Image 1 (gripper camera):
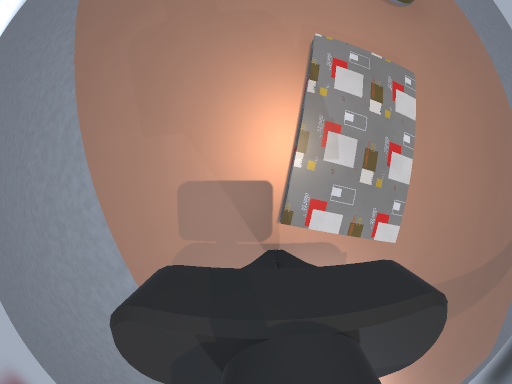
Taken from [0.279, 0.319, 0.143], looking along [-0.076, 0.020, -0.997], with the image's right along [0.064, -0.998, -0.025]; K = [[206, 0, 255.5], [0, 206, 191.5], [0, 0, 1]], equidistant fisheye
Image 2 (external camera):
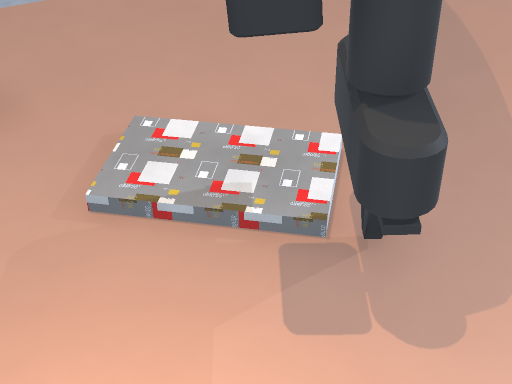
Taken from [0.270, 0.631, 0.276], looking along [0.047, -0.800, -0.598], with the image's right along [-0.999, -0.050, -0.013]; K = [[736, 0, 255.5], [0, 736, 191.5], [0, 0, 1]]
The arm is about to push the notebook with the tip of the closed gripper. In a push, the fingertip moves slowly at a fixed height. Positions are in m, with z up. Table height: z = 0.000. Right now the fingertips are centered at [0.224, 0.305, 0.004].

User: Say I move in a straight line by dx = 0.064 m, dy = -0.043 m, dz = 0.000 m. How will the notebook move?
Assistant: It slides along with almost no turn.

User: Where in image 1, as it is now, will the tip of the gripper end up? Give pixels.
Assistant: [341, 169]
